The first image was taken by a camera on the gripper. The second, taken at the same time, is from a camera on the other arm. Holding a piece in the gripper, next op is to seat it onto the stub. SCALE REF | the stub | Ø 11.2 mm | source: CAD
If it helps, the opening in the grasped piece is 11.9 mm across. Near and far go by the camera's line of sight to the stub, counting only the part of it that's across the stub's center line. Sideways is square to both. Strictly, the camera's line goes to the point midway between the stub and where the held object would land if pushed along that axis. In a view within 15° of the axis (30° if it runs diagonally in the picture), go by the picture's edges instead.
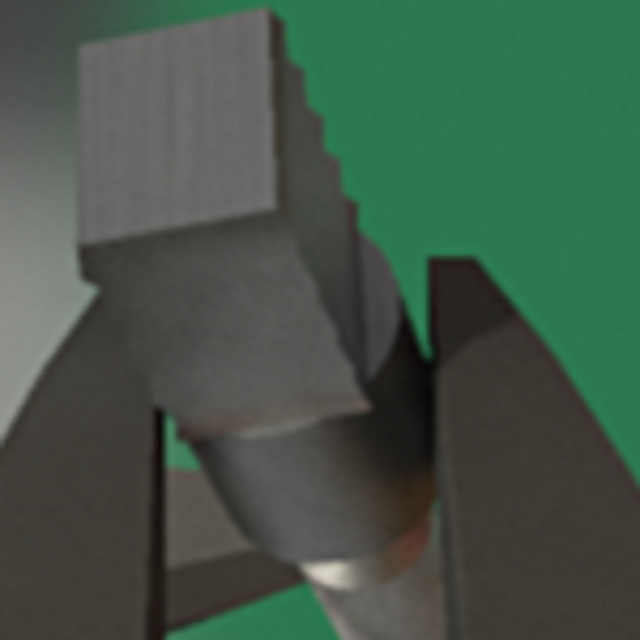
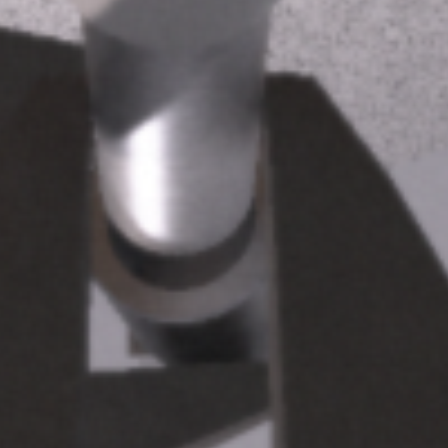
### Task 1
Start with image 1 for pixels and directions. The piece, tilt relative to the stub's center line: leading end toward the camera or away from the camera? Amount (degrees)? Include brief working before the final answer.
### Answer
Leading end at (335, 457)
30 mm back along its center line: (213, 206)
If it were straight, that would be at (251, 279)
The difference has a component of 87.0 px away from the camera
At about 15.3 px/mm, that's 87.0 / 15.3 = 5.7 mm
Its back end leans asin(5.7 / 30) = 11° that way, so its leading end points toward the camera
Final answer: Toward, 11°
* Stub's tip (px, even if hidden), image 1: (354, 507)
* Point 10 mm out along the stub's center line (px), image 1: (332, 460)
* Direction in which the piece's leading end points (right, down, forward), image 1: [0.26, 0.54, 0.80]
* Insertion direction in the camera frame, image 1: [0.19, 0.40, 0.90]
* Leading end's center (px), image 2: (180, 217)
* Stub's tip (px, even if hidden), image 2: (177, 186)
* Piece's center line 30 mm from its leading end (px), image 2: (241, 321)
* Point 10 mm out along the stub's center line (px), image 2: (177, 220)
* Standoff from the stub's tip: 9.9 mm
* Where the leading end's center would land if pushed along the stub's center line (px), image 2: (180, 184)
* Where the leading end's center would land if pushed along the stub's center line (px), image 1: (356, 503)

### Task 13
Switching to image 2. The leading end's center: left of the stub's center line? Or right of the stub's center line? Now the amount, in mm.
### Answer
Right, 0.2 mm

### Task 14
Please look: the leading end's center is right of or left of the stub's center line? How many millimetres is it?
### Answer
Right, 0.2 mm

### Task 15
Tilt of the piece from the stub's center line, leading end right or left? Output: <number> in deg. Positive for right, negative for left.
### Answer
-10

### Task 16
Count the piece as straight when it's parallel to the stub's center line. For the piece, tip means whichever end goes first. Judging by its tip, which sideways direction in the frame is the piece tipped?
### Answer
Left
